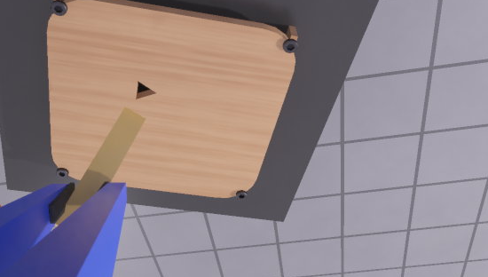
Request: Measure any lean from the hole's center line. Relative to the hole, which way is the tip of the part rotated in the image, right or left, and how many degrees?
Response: Right, 15 degrees

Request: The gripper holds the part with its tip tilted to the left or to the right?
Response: The tip is tilted to the right.

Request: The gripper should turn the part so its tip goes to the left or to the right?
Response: So the tip goes to the left.

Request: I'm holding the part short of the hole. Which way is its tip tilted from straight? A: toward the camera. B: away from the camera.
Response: A

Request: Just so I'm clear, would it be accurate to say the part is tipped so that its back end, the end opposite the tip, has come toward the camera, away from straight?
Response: No

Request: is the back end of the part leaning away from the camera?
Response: yes

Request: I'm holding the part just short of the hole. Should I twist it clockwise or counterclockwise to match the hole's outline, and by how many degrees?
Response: Clockwise, 12 degrees.

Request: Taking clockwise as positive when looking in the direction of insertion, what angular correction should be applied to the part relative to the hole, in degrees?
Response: 12°

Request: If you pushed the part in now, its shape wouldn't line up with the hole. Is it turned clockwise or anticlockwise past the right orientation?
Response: It's turned anticlockwise past it.

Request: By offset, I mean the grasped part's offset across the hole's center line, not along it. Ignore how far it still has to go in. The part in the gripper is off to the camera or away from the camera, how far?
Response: To the camera, 1 mm.

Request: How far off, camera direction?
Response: 1 mm too close to the camera.

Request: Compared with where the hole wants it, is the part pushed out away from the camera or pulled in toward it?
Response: Pulled in

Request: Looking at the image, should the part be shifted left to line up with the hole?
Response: No

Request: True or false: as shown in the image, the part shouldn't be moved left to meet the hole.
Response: True

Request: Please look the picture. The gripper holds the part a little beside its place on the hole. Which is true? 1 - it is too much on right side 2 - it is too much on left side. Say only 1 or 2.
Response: 2
